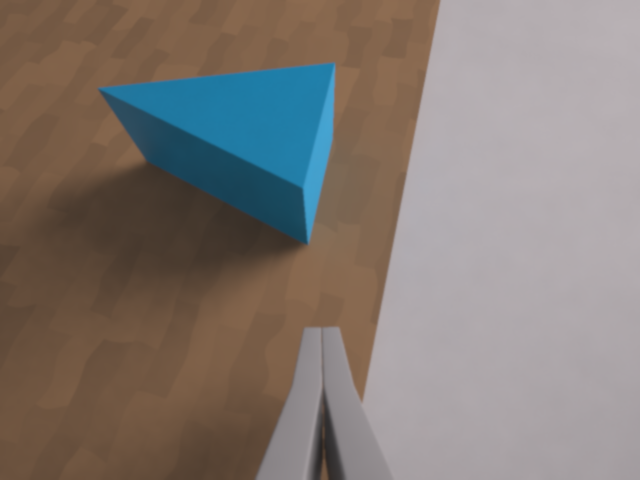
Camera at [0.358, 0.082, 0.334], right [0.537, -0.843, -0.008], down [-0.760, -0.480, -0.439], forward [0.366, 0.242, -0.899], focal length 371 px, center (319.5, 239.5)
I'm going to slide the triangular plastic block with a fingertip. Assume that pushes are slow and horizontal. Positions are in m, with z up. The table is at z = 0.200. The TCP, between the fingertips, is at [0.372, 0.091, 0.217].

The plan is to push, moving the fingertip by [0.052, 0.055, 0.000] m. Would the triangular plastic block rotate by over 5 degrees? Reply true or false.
true

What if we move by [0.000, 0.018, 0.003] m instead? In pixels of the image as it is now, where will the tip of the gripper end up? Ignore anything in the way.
[271, 324]

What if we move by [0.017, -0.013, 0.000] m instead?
[384, 335]

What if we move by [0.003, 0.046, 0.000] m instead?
[212, 275]
